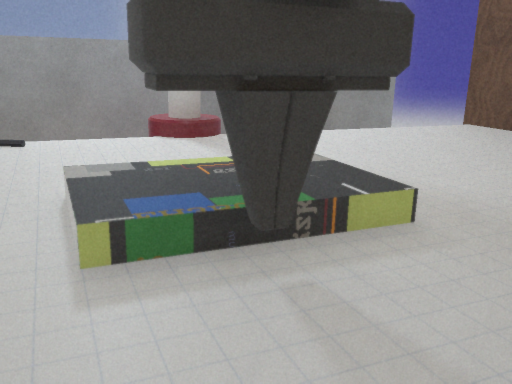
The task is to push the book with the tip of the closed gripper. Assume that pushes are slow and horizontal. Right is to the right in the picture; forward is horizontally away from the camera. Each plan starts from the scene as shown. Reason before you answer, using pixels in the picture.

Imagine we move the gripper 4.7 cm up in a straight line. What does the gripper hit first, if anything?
Path of the gripper's tip: (269, 226) to (273, 119)
Height above the table: 1.6 cm to 6.3 cm
Nothing is in the way.
Answer: Nothing

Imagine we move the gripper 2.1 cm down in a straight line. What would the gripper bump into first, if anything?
Path of the gripper's tip: (269, 226) to (268, 270)
Height above the table: 1.6 cm to -0.6 cm
After 1.7 cm, a finger hits the table at (256, 258).
Answer: The table

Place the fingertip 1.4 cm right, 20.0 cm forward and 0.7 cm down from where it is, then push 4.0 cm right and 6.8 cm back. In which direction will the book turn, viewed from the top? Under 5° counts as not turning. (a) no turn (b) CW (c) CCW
Center of mass: (229, 192)
Path: (279, 156) to (339, 176)
Looking along the push, its line passes 9.3 cm left of the center of mass.
Pushing on the left turns it clockwise.
Answer: b

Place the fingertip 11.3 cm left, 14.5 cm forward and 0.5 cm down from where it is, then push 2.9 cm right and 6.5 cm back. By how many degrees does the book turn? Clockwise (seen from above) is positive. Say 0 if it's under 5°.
Center of mass: (229, 192)
Path: (111, 165) to (127, 187)
Looking along the push, its line passes 5.6 cm right of the center of mass.
Pushing on the right turns it counterclockwise.
Answer: -15
